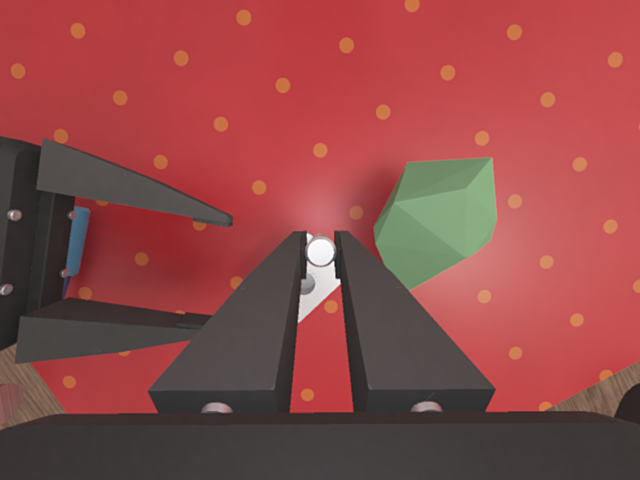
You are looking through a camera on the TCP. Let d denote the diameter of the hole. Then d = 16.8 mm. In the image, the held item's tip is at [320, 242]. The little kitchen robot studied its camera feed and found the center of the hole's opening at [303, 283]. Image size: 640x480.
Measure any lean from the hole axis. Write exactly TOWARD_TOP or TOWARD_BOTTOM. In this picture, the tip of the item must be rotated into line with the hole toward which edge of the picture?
TOWARD_TOP

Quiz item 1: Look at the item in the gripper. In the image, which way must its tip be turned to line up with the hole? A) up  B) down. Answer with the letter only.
A

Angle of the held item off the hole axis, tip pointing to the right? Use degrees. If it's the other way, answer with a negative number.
0

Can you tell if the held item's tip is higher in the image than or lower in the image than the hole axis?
Higher

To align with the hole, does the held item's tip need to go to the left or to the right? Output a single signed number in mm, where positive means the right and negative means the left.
-12

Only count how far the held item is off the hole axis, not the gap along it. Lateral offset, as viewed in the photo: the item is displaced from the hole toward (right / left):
Right

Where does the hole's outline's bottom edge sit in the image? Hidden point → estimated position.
[303, 295]

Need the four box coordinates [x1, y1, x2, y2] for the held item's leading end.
[312, 234, 328, 250]

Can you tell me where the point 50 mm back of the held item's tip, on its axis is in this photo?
[320, 248]

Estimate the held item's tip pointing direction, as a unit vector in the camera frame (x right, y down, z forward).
[0.00, -0.05, 1.00]

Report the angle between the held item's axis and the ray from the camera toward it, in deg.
3 degrees

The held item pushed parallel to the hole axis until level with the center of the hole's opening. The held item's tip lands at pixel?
[320, 241]

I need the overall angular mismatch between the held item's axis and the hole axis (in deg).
2 degrees
